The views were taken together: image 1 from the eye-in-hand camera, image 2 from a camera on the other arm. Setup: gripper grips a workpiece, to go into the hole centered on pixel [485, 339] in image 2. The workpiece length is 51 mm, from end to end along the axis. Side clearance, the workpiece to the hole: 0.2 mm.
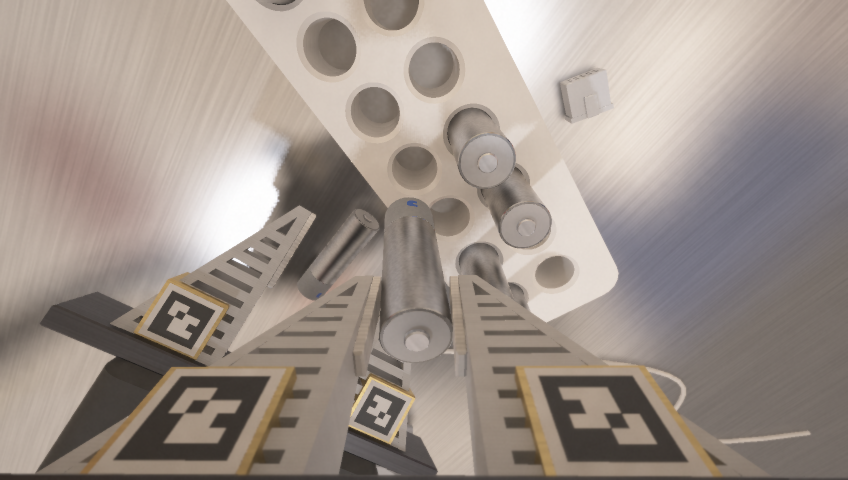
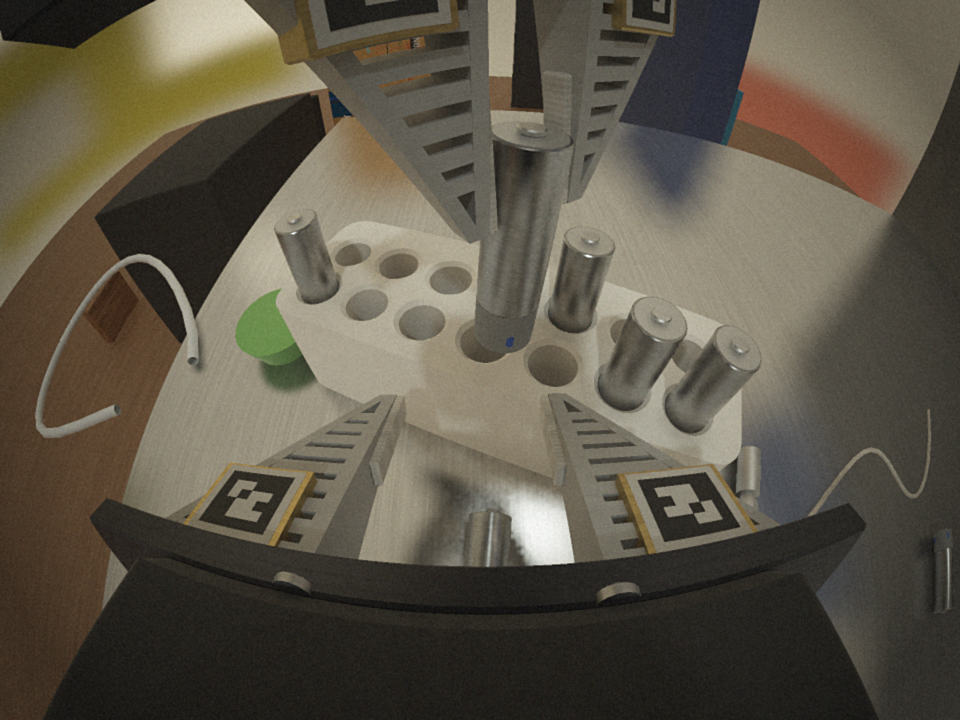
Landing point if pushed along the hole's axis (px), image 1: [409, 199]
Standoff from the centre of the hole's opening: 14.8 mm
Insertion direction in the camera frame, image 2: [-0.01, 0.59, 0.81]
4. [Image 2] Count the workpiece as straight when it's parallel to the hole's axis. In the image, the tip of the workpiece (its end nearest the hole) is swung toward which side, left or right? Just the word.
left
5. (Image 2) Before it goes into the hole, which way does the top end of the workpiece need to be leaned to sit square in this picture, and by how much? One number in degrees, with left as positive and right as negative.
2°
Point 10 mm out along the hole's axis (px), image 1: [414, 181]
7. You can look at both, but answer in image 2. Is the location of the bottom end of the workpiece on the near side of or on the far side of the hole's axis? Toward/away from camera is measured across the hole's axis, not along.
Near side
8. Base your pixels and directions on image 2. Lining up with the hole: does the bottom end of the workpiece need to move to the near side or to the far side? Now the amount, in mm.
9.1 mm to the far side
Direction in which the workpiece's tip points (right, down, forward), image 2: [-0.05, 0.59, 0.80]
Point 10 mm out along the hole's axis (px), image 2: [485, 316]
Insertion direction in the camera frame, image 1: [-0.03, -0.48, 0.88]
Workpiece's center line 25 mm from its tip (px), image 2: [514, 250]
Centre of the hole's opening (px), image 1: [414, 170]
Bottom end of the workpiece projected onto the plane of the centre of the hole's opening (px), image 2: [499, 365]
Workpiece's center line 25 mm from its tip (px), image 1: [411, 264]
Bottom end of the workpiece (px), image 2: [502, 331]
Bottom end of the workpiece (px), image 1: [408, 218]
